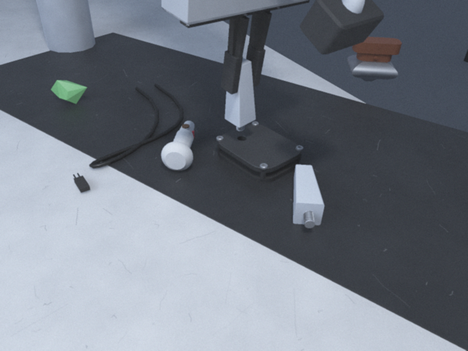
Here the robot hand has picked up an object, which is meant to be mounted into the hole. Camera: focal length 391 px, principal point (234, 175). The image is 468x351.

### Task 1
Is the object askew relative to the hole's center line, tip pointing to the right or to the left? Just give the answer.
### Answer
right
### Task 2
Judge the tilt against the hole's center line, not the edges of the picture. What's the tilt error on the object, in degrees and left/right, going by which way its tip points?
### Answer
2° right
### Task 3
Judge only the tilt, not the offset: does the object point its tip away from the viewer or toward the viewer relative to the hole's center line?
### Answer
away
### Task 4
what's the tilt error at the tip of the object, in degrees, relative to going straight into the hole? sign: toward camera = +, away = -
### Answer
-5°
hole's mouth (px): (242, 138)
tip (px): (240, 128)
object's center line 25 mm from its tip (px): (240, 105)
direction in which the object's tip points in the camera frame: [0.02, 0.75, 0.66]
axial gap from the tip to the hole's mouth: 10 mm
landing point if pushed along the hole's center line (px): (240, 138)
